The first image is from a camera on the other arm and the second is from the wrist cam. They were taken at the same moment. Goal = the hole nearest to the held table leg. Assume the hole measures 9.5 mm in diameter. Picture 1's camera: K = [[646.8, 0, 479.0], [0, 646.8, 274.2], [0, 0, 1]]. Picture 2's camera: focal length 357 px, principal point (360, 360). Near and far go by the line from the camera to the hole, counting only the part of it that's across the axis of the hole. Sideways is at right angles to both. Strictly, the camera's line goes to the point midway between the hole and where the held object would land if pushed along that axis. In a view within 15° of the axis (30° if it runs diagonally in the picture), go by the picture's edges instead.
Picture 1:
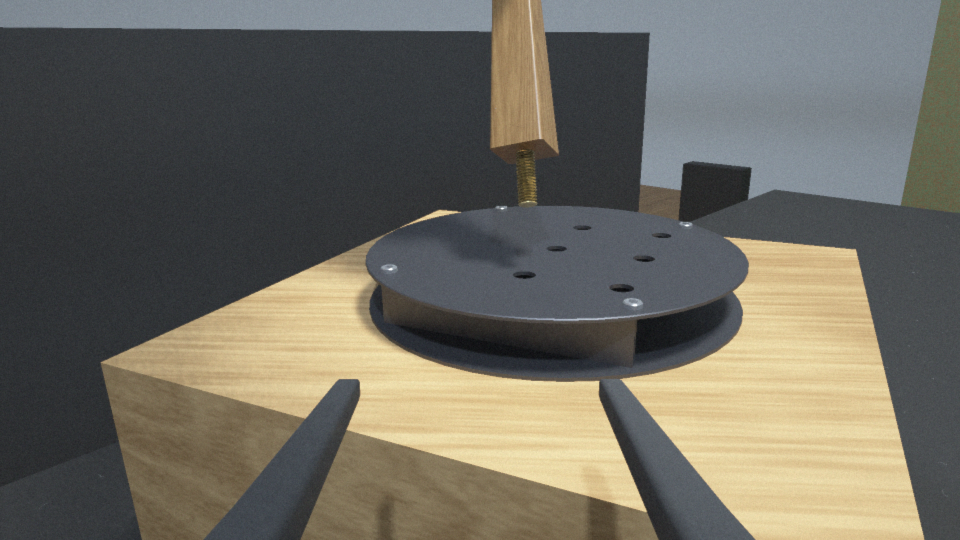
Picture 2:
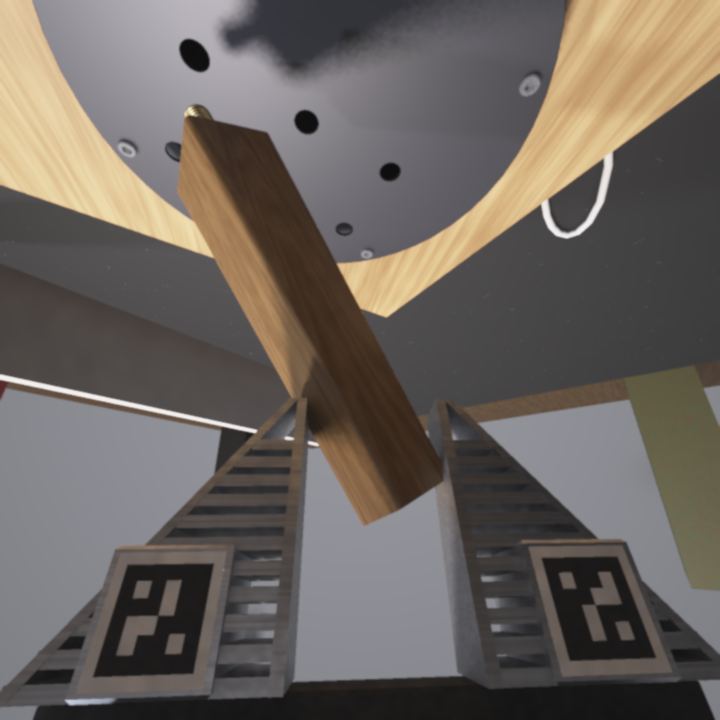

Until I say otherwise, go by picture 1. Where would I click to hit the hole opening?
(524, 274)
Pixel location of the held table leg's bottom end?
(527, 205)
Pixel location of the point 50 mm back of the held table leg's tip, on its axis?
(521, 89)
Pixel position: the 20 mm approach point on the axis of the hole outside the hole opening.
(524, 227)
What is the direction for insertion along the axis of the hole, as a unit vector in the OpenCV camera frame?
[0.02, 0.94, 0.33]
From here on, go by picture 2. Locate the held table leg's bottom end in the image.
(197, 117)
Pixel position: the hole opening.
(194, 56)
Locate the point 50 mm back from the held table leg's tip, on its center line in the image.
(260, 232)
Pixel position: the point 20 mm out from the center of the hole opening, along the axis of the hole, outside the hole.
(182, 92)
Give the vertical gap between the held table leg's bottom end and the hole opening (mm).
28 mm
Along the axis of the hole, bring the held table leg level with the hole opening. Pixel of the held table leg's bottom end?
(213, 64)
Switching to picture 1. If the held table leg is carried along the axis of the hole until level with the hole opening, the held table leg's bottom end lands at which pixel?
(527, 270)
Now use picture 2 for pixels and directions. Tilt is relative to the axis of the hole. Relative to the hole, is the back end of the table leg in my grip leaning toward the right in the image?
Yes
